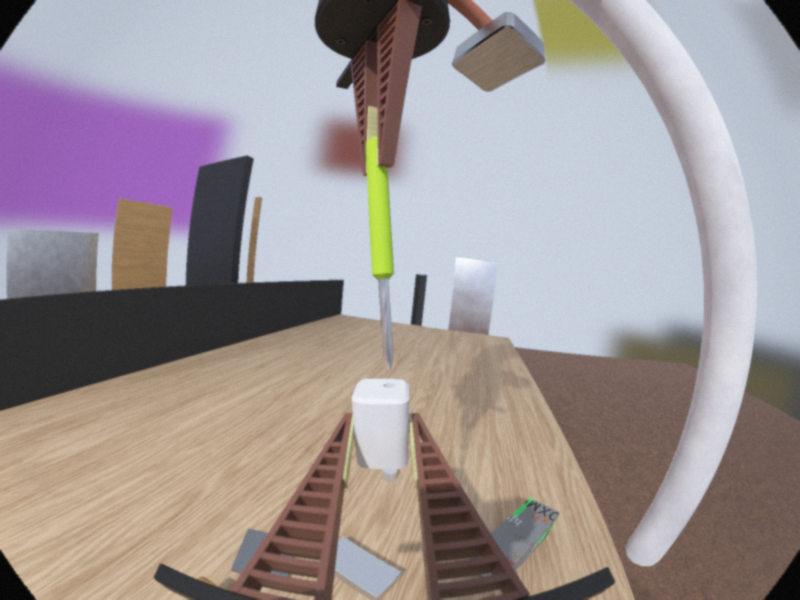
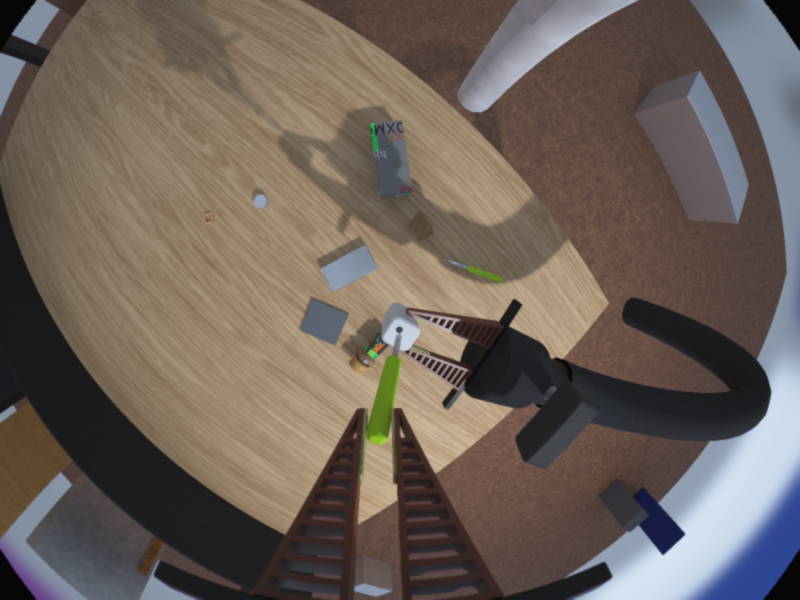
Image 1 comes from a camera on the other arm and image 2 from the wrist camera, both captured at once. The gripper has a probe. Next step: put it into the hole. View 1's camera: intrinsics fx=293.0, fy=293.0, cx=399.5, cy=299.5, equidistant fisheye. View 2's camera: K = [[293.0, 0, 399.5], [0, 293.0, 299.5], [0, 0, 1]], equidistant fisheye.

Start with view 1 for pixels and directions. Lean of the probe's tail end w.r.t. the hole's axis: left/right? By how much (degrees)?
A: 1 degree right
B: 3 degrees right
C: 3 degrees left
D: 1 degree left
C
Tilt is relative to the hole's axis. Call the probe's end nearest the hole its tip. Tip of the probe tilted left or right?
Right
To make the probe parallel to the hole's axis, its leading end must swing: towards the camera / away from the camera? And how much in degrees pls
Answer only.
7 degrees away
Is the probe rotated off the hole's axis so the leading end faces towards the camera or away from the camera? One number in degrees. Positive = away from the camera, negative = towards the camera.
-7
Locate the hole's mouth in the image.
(389, 385)
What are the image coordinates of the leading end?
(389, 370)
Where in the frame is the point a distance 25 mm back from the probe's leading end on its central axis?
(385, 306)
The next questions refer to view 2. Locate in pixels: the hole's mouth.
(399, 329)
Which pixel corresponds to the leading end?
(399, 333)
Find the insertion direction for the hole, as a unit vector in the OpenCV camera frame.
[-0.04, -0.31, 0.95]
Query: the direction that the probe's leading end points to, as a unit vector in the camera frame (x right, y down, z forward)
[0.09, -0.31, 0.95]
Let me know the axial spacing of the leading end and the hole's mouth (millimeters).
6.1
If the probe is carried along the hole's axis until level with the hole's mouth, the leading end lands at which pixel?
(399, 329)
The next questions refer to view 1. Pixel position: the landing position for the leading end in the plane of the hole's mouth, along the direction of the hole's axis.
(389, 385)
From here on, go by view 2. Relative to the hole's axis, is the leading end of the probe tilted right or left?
Right
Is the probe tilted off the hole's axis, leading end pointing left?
No
